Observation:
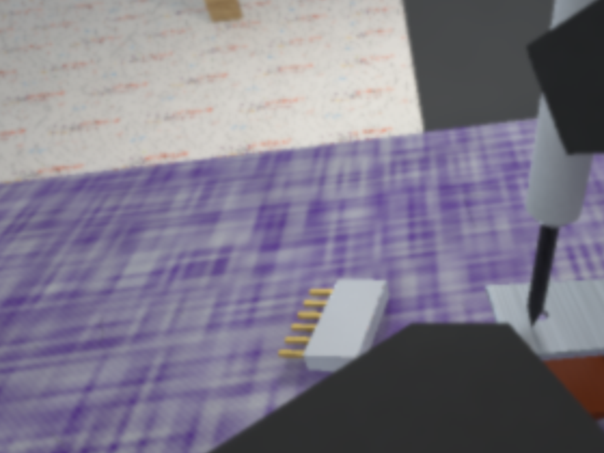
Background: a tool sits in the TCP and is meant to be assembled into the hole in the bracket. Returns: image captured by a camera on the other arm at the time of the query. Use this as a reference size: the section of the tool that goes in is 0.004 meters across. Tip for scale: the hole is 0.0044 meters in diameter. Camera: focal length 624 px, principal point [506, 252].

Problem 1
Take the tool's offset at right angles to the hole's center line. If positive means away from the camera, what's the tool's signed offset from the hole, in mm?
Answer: -4.8 mm

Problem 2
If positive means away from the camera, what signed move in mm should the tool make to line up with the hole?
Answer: +4.8 mm

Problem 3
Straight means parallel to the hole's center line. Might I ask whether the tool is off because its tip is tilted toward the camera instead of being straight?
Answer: No

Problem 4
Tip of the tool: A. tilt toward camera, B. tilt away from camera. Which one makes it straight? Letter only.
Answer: A

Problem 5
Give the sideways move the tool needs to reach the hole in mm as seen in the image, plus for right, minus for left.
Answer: +1.2 mm

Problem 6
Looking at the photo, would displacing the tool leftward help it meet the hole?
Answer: No
